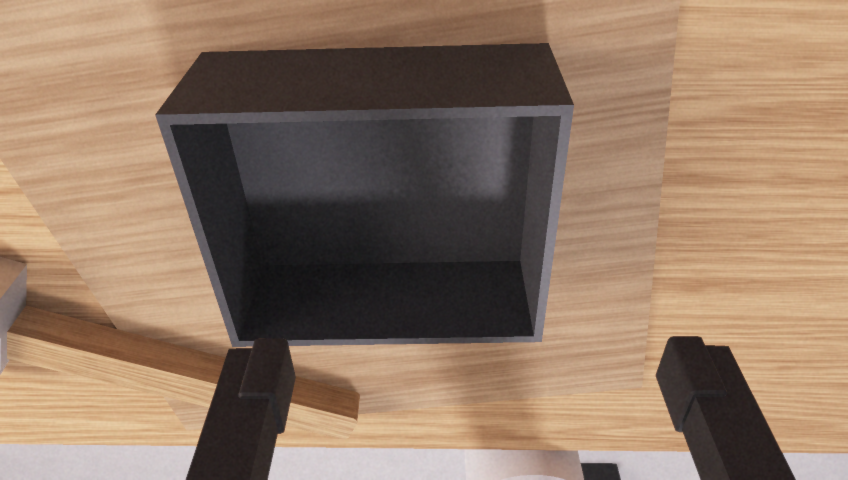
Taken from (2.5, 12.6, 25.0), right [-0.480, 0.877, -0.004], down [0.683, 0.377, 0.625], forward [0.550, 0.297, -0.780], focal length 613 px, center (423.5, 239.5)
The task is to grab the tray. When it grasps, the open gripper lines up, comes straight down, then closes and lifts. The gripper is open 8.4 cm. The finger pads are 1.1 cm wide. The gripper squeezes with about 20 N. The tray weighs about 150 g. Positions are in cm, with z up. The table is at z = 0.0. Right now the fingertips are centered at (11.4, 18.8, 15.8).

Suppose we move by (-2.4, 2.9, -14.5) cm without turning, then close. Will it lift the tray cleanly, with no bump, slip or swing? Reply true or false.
false

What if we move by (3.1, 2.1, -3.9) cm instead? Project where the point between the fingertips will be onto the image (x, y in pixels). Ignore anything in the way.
(472, 339)

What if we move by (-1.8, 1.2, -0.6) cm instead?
(563, 307)
